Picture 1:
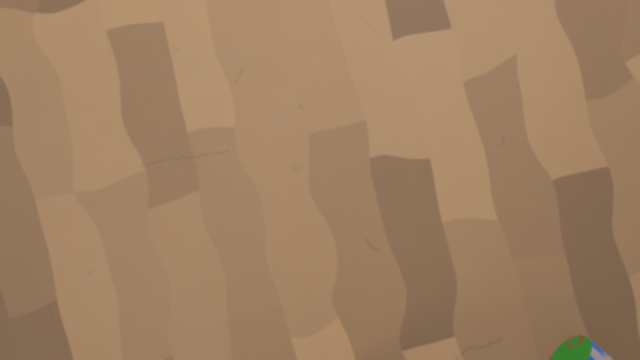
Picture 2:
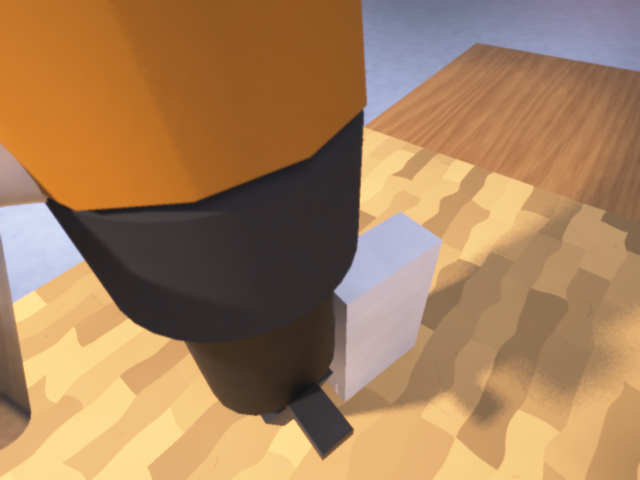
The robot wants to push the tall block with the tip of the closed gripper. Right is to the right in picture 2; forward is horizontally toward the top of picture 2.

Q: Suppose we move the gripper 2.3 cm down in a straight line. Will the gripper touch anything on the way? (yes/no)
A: yes
